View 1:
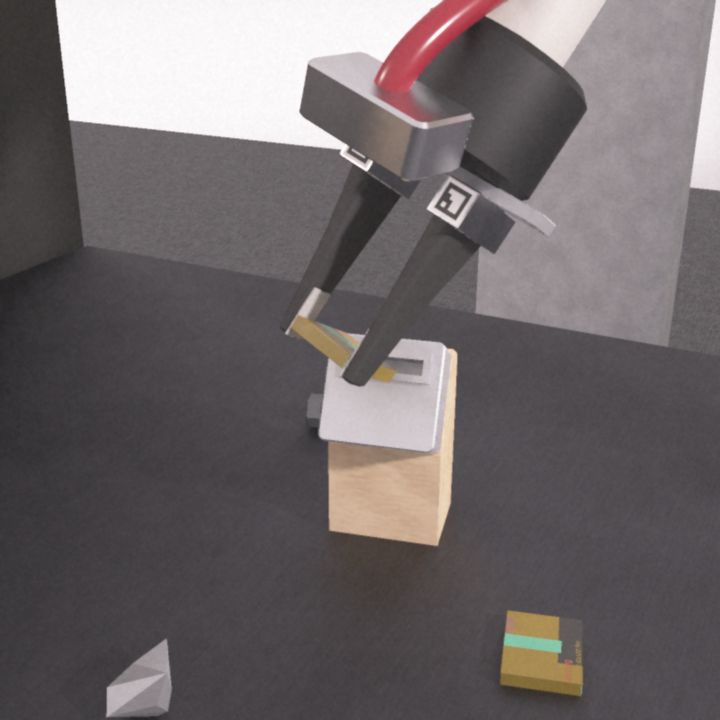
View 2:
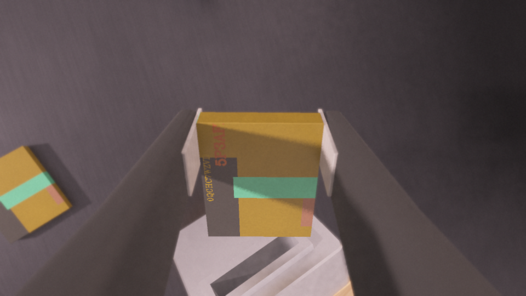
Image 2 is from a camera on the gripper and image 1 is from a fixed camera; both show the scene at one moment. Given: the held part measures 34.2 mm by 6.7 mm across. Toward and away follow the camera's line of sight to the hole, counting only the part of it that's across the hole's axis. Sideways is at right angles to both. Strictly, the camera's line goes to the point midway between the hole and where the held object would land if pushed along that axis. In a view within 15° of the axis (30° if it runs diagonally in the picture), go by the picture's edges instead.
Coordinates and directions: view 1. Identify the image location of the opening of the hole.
(387, 364)
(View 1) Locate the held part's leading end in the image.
(367, 357)
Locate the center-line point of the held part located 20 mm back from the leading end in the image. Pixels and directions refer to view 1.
(346, 350)
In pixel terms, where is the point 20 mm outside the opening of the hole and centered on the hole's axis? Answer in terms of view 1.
(379, 359)
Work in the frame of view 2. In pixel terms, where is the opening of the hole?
(255, 263)
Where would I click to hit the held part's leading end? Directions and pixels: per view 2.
(259, 229)
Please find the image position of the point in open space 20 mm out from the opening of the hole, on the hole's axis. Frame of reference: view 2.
(238, 231)
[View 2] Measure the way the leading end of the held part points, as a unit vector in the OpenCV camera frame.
[-0.01, 0.85, 0.52]
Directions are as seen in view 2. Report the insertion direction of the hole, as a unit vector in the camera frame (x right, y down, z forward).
[0.27, 0.74, 0.62]
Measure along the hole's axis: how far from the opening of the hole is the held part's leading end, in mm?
15.3 mm
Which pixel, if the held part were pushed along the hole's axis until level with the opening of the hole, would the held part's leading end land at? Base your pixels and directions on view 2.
(270, 253)
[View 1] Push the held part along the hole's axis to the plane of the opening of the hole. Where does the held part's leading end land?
(373, 361)
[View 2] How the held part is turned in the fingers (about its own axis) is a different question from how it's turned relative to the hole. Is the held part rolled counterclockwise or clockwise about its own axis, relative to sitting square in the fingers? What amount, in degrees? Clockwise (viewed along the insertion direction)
0°
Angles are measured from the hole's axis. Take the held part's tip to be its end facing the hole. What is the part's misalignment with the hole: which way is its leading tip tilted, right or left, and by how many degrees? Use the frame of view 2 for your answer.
Left, 18 degrees
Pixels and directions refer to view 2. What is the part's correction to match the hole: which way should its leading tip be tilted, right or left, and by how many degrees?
Right, 18 degrees
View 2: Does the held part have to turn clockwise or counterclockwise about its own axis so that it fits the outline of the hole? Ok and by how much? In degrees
Counterclockwise, 29°
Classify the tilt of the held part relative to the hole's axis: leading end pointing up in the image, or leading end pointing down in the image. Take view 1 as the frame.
Down
